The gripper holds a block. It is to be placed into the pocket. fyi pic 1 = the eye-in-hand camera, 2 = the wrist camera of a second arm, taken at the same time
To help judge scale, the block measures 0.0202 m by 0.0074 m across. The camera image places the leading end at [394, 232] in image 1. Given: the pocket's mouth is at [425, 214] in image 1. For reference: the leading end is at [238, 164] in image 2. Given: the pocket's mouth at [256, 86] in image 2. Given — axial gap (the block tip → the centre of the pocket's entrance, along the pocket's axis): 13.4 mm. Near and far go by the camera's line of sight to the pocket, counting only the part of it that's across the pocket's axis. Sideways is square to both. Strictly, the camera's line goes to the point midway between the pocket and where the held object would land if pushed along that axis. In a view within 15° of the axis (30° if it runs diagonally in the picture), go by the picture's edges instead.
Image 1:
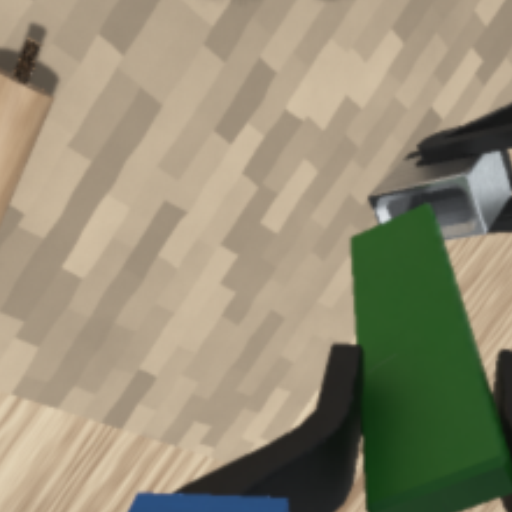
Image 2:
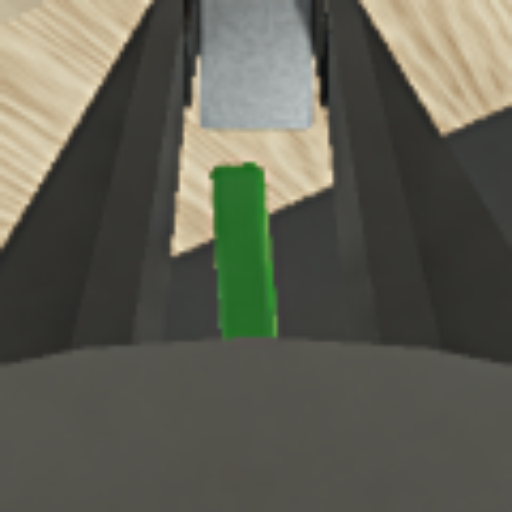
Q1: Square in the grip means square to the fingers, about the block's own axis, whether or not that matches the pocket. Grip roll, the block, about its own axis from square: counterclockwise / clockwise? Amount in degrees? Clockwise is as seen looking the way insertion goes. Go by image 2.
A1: Counterclockwise, 24°

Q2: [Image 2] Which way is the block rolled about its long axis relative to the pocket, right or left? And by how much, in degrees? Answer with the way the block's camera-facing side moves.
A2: Left, 1°

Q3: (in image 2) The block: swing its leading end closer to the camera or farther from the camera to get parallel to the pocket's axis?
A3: Closer

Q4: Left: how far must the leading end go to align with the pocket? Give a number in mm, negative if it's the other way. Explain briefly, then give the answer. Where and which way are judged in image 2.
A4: Leading end at [238, 164], pocket at [256, 86]
Gap along the axis ≈ 13.4 mm
Pushed straight in, it lands at [237, 83]
Its miss has a component of 18.4 px left
Scale that way ≈ 6.76 px/mm
Offset = 18.4 / 6.76 = 2.7 mm
Final answer: -2.7

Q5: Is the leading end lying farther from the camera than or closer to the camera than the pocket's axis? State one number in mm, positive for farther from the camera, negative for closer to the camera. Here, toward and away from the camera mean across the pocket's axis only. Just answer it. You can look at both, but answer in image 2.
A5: 1.1

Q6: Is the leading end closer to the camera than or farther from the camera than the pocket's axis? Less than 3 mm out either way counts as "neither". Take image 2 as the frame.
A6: neither

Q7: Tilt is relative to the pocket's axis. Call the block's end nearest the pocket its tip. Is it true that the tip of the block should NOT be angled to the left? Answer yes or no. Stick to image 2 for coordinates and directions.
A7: yes
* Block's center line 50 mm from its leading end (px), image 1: [417, 354]
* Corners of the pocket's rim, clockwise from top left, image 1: [380, 205], [459, 188], [471, 225], [394, 238]
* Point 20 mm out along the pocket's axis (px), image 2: [256, 206]
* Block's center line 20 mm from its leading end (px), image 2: [248, 301]
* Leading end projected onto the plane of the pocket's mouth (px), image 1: [417, 205]

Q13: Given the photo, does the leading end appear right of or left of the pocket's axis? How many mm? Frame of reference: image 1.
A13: Left, 2.9 mm

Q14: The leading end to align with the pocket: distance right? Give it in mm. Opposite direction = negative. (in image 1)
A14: 2.9
